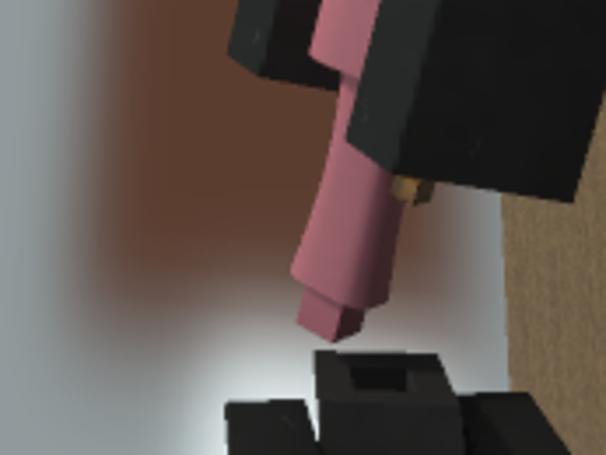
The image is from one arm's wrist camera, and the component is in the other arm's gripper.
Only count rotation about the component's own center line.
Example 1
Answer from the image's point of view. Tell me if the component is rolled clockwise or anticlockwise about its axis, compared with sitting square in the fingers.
Anticlockwise
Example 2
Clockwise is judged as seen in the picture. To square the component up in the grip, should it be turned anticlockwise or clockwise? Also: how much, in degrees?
Clockwise, 31.6°
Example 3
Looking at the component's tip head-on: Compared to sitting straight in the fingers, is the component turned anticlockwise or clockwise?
Clockwise
